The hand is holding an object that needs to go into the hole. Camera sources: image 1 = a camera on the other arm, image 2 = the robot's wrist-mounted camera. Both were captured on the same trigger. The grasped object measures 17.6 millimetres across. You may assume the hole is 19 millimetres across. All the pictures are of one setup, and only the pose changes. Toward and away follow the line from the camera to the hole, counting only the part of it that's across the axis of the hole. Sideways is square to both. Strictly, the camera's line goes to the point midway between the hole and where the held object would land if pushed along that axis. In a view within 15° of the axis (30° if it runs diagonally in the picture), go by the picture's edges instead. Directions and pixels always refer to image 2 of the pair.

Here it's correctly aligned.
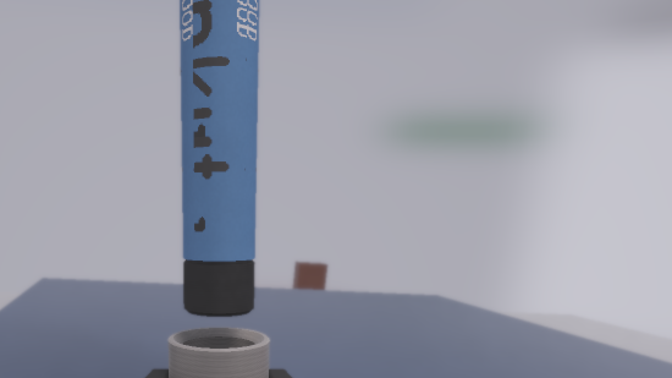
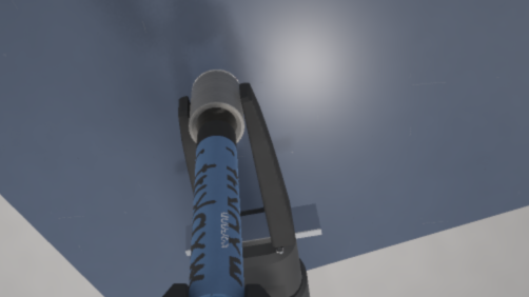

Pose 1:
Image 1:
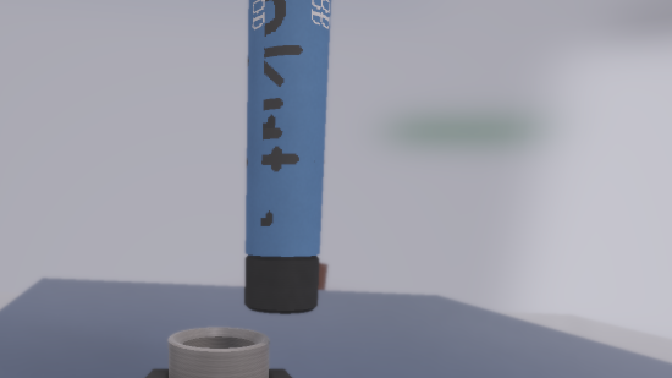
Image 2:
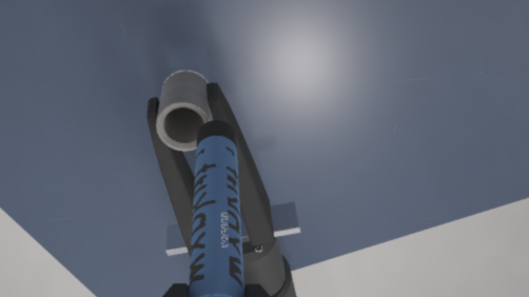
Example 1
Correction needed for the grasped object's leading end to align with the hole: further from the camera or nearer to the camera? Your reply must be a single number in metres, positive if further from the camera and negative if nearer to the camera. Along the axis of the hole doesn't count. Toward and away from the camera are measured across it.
0.0018
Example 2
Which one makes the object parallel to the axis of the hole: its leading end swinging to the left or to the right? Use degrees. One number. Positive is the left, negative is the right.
0

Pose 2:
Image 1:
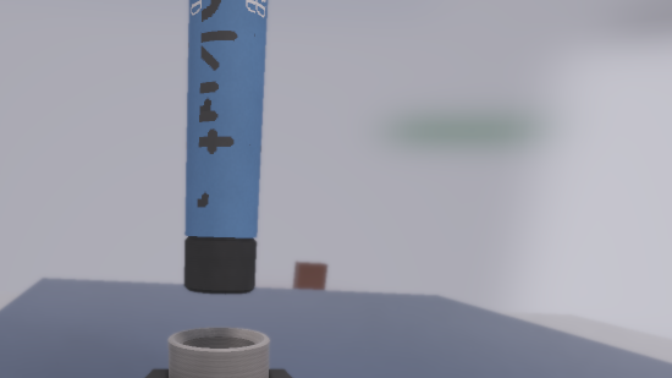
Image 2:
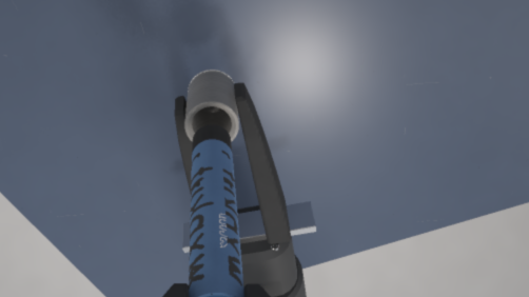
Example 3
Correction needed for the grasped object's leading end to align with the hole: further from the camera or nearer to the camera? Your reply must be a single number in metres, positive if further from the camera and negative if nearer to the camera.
0.0002
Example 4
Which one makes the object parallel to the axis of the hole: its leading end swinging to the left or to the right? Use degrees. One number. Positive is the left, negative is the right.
-1

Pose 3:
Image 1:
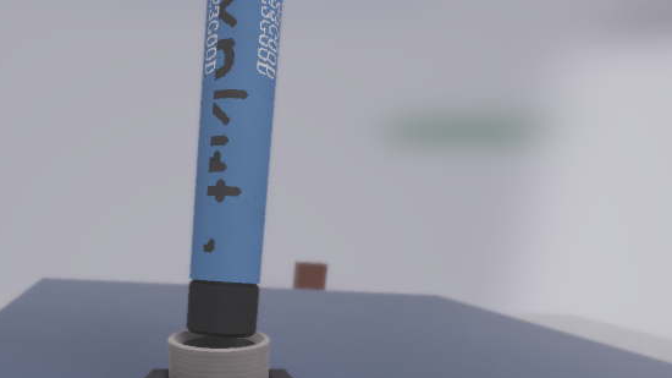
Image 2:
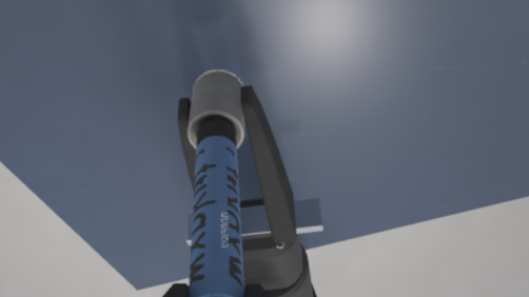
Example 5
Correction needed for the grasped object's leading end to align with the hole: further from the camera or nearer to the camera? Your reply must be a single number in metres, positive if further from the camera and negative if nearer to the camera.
0.0003
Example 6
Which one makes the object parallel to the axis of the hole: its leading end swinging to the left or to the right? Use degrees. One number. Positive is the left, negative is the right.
-2

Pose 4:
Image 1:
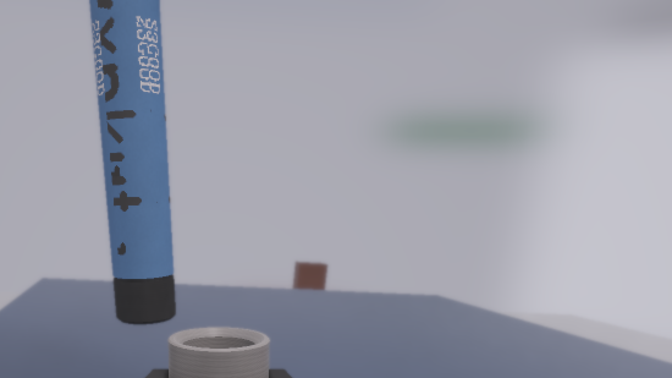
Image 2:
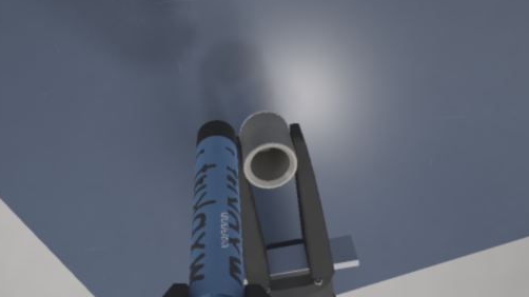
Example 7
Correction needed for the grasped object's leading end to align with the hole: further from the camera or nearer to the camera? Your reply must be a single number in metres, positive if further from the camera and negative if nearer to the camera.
0.0206
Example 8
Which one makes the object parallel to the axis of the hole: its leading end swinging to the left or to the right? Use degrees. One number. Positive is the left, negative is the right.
2

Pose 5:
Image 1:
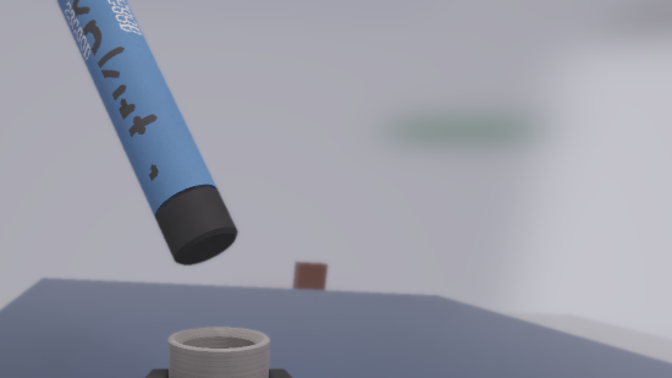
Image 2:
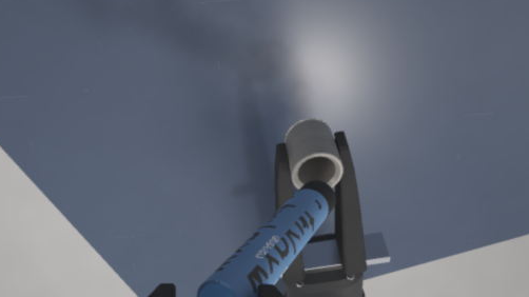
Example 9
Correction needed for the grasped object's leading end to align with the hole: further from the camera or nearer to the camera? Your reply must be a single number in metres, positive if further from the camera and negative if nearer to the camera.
0.0042
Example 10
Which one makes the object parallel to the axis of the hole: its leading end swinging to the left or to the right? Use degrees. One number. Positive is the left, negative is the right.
21
